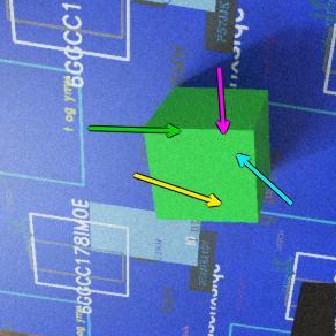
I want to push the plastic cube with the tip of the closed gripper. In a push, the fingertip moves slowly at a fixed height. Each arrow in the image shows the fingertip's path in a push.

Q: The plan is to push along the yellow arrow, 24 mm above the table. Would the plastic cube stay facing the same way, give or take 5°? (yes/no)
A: no
